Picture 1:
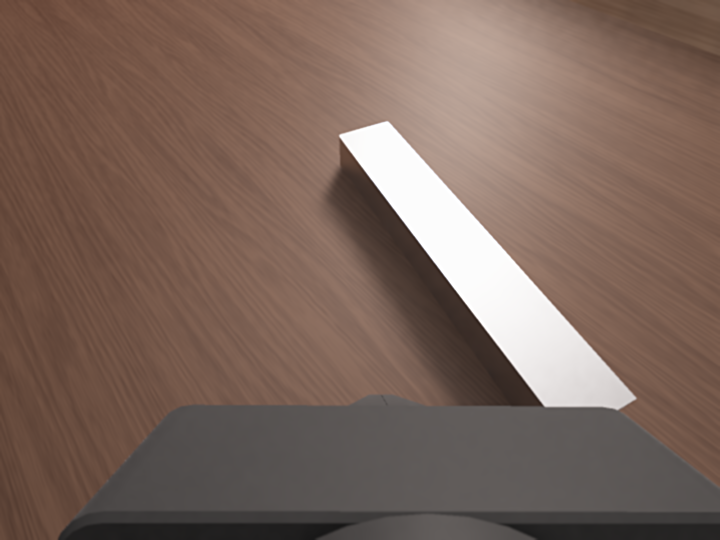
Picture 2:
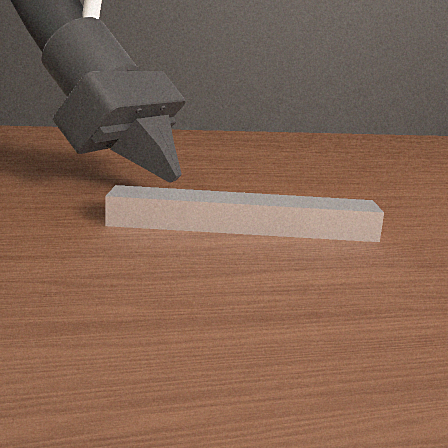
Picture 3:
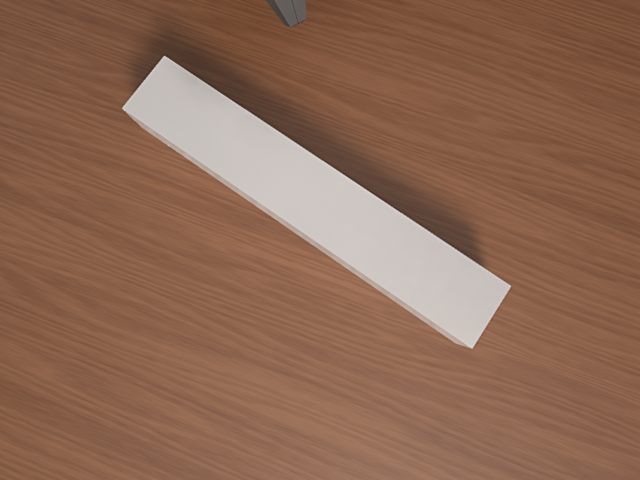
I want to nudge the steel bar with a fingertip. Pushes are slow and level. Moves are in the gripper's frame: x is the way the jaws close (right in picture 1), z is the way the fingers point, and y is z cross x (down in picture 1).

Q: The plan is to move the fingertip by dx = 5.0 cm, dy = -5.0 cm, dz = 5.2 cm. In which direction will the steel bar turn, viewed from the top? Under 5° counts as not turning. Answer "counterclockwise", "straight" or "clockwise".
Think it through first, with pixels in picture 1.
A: The push goes from [380, 405] to [481, 253].
In picture 1, it goes mostly up.
The center of mass is at [448, 250]. Projected to the push's height, it's at [451, 243].
The push's line passes right of the center of mass.
Pushing up, right of the center of mass, turns it counterclockwise.
Answer: counterclockwise

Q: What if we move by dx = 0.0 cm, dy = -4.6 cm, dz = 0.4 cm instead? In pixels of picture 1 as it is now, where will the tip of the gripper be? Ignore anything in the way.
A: [382, 279]
